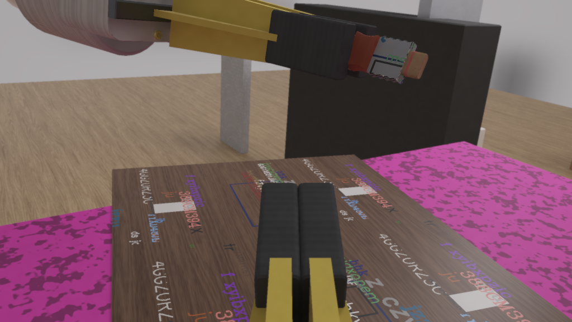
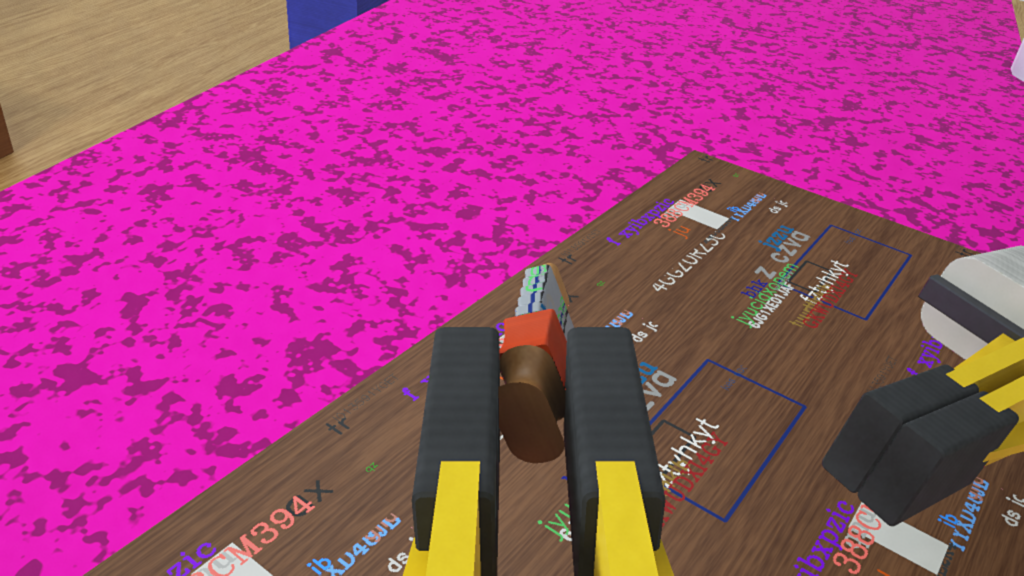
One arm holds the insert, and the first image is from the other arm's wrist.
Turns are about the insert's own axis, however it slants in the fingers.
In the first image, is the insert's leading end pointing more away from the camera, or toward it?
Toward
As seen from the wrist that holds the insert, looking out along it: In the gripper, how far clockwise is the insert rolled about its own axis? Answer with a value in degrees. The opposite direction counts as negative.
-20
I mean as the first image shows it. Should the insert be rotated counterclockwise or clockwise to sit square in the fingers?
Counterclockwise
